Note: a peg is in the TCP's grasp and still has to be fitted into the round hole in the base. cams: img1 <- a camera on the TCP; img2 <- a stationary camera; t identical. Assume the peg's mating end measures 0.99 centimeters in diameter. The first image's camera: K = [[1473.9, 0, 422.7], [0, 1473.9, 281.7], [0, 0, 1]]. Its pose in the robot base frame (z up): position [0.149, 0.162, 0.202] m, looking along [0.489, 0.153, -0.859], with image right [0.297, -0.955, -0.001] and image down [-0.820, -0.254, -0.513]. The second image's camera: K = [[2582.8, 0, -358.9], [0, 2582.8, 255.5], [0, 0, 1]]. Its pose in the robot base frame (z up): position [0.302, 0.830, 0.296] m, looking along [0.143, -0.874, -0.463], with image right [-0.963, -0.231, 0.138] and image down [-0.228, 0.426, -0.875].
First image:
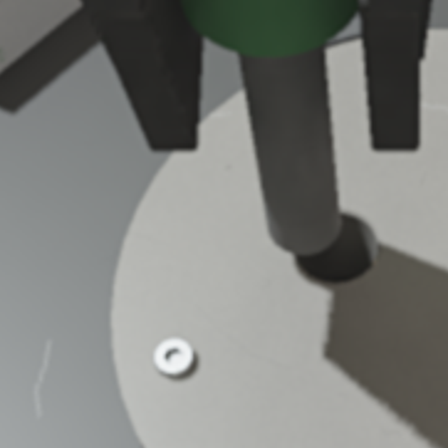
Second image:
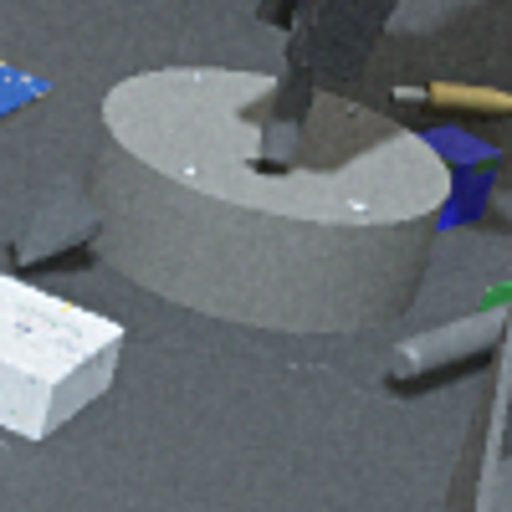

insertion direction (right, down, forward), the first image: [0.00, 0.51, 0.86]
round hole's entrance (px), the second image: (266, 166)
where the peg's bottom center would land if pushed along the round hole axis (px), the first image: (307, 246)
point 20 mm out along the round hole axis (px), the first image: (328, 160)
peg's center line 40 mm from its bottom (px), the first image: (279, 33)
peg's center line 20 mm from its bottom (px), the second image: (295, 86)
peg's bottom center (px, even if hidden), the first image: (304, 229)
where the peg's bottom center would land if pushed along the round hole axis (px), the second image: (271, 173)
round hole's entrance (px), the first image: (336, 245)
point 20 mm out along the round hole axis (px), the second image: (286, 95)
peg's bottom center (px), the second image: (275, 158)
